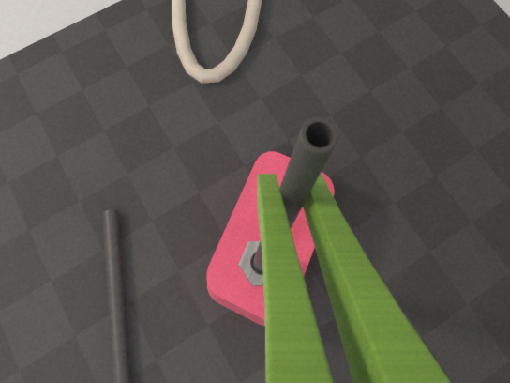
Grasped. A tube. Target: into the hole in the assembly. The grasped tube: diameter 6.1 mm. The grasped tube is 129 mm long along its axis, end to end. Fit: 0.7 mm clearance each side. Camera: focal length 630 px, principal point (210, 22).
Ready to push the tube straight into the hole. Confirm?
Yes. It's lined up and straight, so guide it straight in.
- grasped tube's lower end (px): (262, 261)
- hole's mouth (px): (262, 262)
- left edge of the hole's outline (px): (251, 262)
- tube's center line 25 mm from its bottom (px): (268, 248)
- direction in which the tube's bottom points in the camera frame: [0.00, 0.49, 0.87]
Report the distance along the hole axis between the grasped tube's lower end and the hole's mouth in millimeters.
Unclear from nearly end-on: about 0 to 11 mm. A side view would settle it.
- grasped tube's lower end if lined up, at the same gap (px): (262, 262)
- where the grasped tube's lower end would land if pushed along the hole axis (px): (262, 261)
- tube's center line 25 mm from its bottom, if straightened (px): (268, 249)
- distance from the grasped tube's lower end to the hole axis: 0.2 mm
